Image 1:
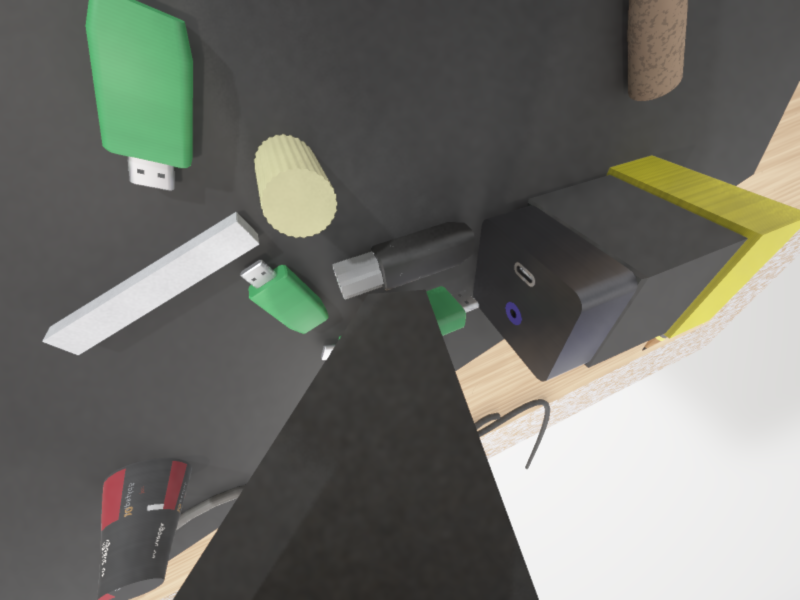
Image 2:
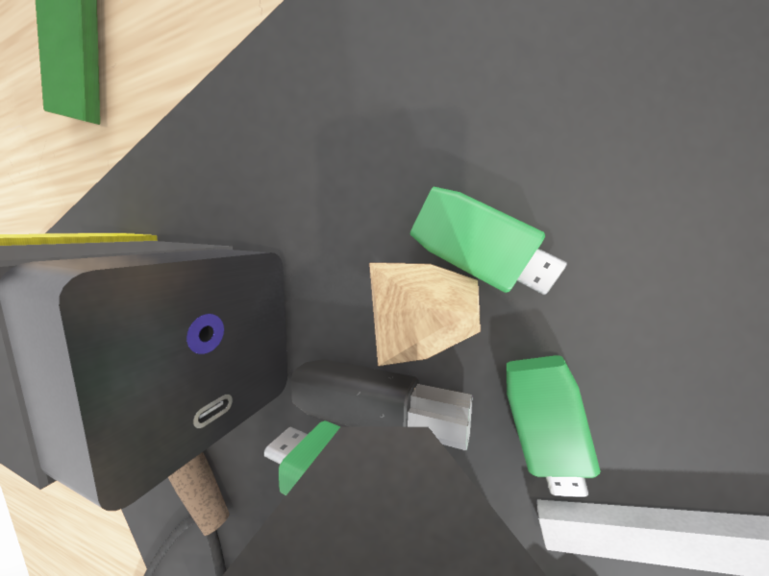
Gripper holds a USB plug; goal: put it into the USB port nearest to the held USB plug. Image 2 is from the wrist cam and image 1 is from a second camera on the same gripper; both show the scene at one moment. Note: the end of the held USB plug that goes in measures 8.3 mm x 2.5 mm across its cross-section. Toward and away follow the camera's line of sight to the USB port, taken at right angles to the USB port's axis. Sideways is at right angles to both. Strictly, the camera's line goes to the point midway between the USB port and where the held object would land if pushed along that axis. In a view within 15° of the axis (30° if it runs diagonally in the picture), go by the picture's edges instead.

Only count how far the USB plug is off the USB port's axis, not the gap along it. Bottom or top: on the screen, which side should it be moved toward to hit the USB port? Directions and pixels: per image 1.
top

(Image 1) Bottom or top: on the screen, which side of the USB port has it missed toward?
bottom

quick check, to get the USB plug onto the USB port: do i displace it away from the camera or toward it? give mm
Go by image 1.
away from the camera, 1.3 mm

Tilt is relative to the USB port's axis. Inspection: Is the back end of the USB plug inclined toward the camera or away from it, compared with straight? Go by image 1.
The back end is inclined 4° toward the camera.

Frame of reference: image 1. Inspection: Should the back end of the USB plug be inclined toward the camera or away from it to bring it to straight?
The back end should be inclined 4° away from the camera.

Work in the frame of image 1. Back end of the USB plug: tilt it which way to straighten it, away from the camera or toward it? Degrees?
Away from the camera, 4°
